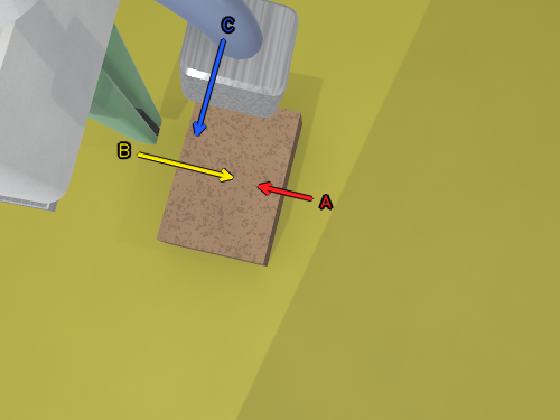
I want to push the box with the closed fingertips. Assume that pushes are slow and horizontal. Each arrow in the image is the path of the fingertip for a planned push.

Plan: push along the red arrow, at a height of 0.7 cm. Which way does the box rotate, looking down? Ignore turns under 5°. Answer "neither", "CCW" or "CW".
neither
